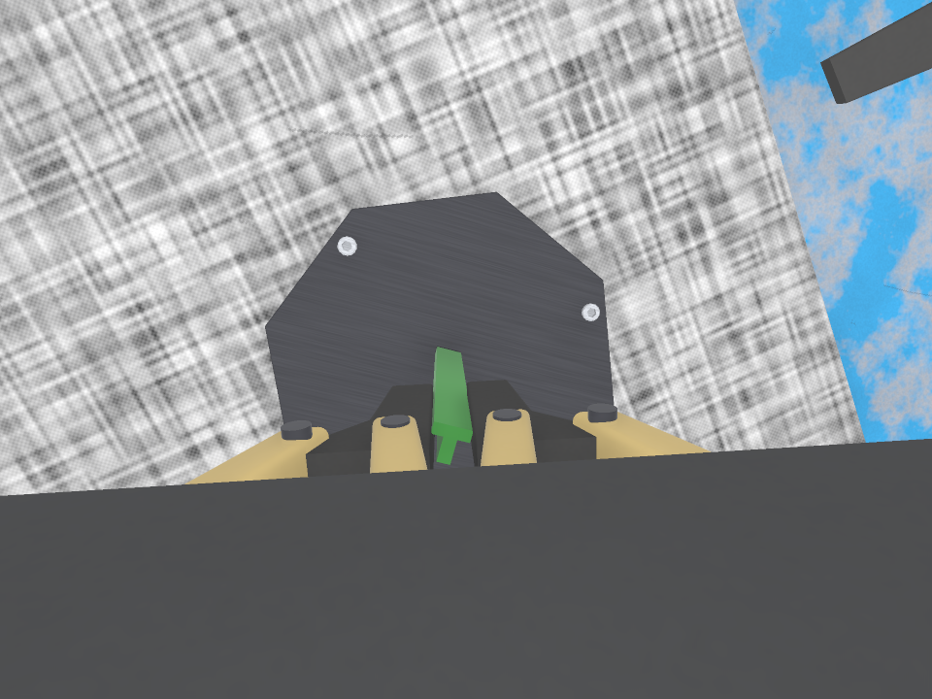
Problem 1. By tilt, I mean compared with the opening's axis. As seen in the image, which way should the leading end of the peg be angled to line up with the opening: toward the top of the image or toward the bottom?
bottom
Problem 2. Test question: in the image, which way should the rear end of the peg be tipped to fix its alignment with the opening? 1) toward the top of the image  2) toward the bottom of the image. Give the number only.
1
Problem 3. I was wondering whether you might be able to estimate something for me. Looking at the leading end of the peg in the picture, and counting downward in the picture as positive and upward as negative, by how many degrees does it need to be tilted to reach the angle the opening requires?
+3°
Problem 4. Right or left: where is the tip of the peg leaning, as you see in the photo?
right
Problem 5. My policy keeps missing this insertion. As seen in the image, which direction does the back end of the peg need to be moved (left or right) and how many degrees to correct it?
Right, 4 degrees
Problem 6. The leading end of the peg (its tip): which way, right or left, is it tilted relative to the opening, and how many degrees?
Right, 4°
